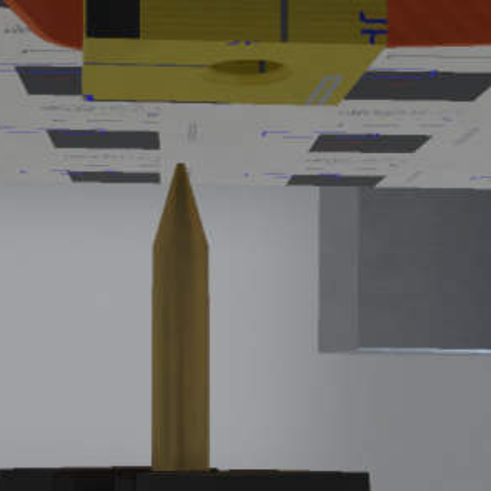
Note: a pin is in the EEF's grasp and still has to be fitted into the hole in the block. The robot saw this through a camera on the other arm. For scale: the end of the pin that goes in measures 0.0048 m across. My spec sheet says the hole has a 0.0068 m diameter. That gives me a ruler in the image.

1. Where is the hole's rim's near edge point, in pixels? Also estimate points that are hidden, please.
[247, 62]
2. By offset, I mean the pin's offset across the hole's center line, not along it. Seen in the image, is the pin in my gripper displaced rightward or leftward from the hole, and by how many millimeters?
Leftward, 5.7 mm
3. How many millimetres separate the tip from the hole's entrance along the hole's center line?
9.3 mm
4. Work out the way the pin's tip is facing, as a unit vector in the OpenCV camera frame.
[0.00, -0.99, 0.13]
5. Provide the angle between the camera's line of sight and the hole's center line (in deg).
74
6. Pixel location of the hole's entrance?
[246, 73]
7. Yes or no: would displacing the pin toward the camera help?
No
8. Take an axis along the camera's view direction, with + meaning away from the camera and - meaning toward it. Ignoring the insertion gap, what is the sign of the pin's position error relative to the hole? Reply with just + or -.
-
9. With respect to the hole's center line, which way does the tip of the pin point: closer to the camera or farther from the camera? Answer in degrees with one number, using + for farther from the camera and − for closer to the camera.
0
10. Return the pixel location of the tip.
[180, 164]
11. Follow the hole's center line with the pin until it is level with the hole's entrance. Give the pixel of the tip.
[180, 57]
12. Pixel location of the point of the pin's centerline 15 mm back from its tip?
[180, 339]
